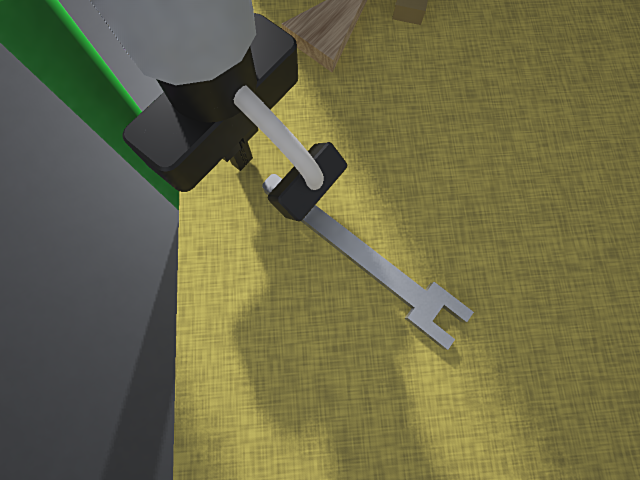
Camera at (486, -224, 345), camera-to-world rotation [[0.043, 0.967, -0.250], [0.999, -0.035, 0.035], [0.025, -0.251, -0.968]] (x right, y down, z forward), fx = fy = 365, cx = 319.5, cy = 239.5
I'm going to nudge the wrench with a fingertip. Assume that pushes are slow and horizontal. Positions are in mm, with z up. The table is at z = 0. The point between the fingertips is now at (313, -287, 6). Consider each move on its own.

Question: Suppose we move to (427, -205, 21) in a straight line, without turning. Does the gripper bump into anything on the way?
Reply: Yes.

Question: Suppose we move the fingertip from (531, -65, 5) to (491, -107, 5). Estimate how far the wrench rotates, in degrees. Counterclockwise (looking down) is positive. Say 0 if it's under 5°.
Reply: 0

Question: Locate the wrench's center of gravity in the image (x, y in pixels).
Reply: (367, 259)

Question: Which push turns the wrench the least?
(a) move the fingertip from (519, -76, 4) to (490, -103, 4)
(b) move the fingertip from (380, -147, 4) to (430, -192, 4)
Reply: (a)

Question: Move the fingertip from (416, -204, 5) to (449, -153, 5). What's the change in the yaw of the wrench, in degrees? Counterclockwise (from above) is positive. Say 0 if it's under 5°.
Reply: 0

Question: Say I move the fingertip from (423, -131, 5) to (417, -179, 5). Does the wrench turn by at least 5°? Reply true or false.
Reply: false
